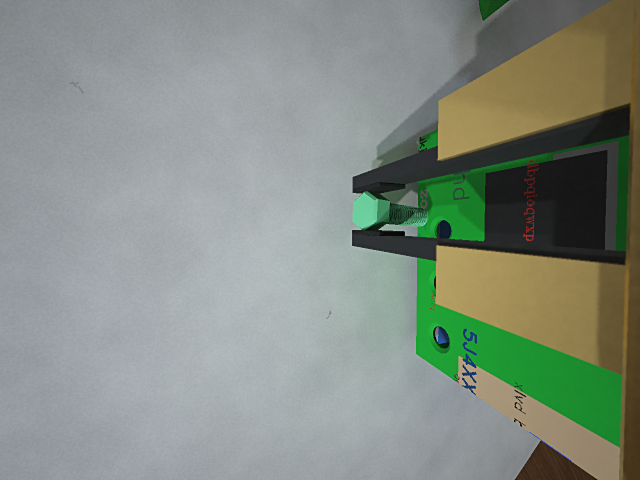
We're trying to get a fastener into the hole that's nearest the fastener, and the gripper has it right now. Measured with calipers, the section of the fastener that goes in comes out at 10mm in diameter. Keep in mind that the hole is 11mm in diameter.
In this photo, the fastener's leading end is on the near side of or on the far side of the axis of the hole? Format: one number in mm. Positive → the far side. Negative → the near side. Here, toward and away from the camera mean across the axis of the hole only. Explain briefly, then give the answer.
Tip at (420, 217), hole at (440, 230)
Gap along the axis ≈ 9.0 mm
Pushed straight in, it lands at (433, 217)
Its miss has a component of 6.9 px to the far side
Scale that way ≈ 1.47 px/mm
Offset = 6.9 / 1.47 = 4.7 mm
Answer: 4.7

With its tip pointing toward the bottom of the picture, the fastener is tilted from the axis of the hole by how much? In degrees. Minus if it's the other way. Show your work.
Tip at (420, 217)
30 mm back along its center line: (378, 212)
If it were straight, that would be at (369, 216)
The difference has a component of 3.7 px toward the top of the picture
At about 2.16 px/mm, that's 3.7 / 2.16 = 1.7 mm
Its back end leans asin(1.7 / 30) = 3° that way, so its tip points toward the bottom of the picture
Answer: 3

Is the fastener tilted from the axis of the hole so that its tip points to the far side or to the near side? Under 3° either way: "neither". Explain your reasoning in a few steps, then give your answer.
Tip at (420, 217)
30 mm back along its center line: (378, 212)
If it were straight, that would be at (369, 216)
The difference has a component of 7.1 px to the near side
At about 1.16 px/mm, that's 7.1 / 1.16 = 6.1 mm
Its back end leans asin(6.1 / 30) = 12° that way, so its tip points to the far side
Answer: far side

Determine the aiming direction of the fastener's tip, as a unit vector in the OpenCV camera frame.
[0.83, 0.05, 0.55]

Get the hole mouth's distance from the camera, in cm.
14.3 cm

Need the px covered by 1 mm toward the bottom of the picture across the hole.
1.9
